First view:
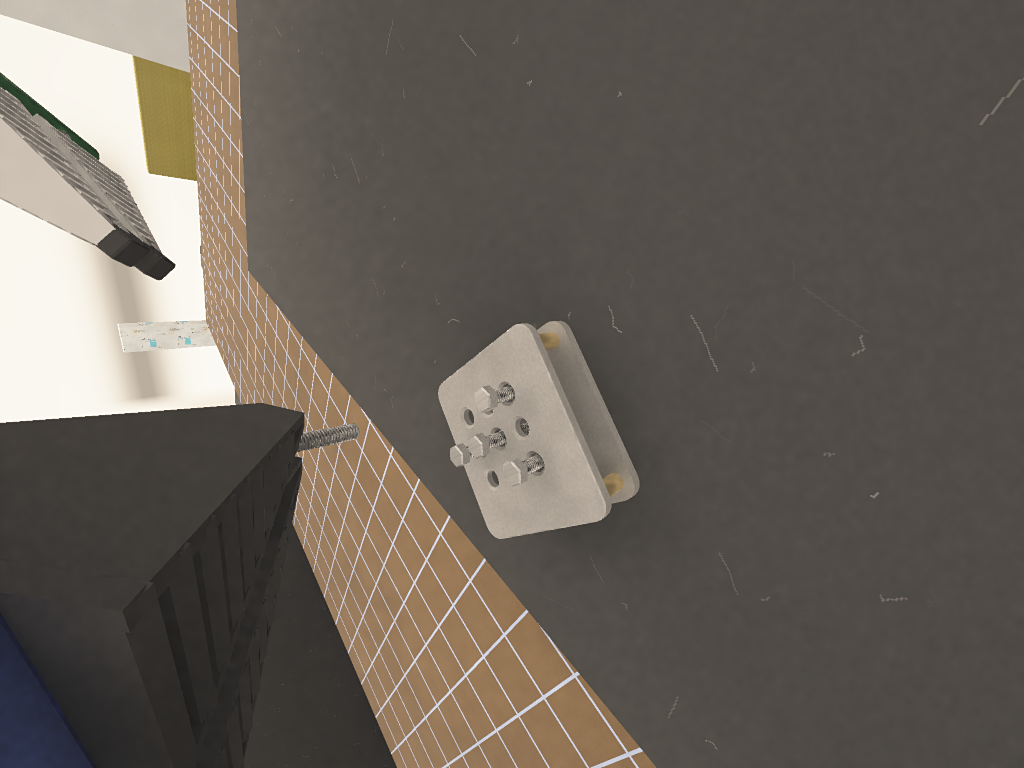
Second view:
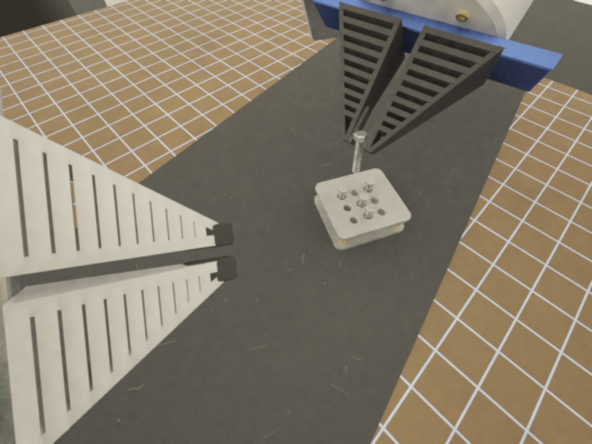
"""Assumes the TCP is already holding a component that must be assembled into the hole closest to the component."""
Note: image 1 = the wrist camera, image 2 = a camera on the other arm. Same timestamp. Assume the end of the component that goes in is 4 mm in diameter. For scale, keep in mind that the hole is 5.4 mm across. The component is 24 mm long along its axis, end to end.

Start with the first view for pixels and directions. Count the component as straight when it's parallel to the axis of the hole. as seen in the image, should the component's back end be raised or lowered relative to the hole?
it should be lowered.

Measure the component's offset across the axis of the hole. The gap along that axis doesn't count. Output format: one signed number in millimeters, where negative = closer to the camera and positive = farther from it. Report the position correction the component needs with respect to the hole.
-2.3

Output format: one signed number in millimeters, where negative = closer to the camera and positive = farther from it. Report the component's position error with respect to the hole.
2.3

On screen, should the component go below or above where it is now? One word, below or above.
below

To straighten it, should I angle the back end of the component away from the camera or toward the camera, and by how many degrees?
Away from the camera, 9 degrees

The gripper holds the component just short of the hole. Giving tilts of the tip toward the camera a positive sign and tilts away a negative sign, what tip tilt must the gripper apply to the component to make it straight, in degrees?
+9°
